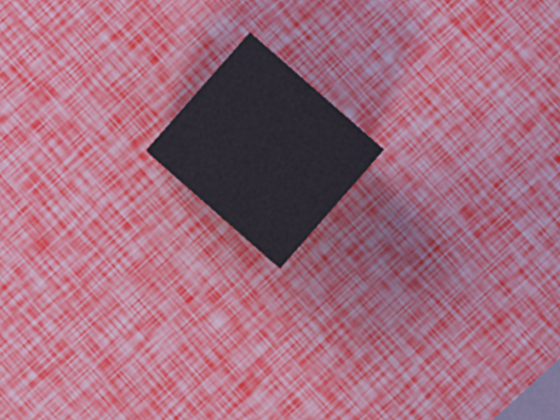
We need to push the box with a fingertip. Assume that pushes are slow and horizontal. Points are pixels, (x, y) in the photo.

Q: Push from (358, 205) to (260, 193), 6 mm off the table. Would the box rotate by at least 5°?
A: Yes
